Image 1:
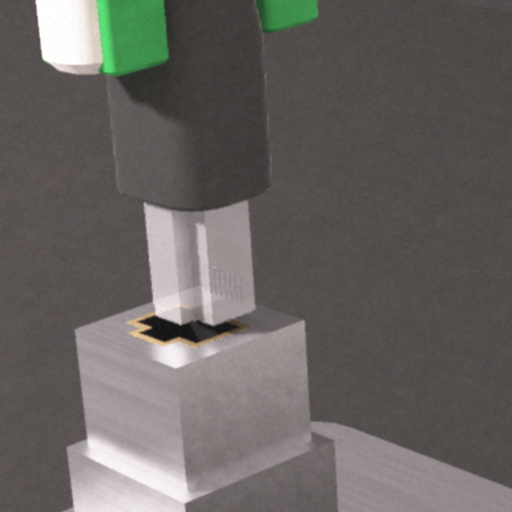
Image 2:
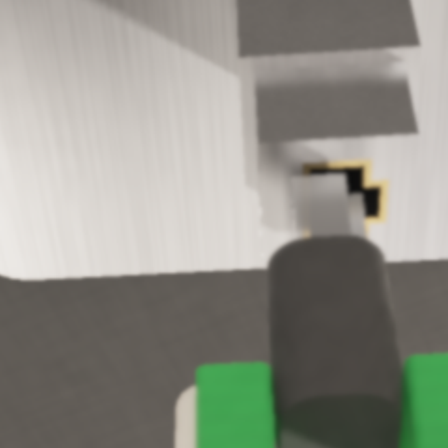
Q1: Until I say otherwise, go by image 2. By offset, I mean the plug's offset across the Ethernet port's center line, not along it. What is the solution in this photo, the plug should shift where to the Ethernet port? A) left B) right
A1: B
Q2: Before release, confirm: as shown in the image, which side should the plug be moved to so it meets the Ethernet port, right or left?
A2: Right
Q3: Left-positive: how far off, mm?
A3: 2.5 mm
